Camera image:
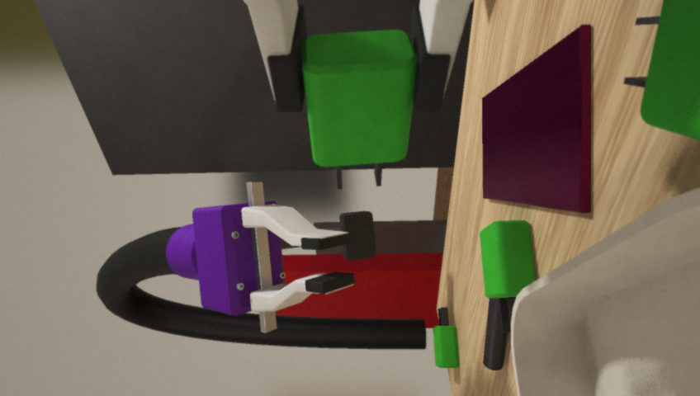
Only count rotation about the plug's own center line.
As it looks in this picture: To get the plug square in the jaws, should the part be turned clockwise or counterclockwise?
clockwise
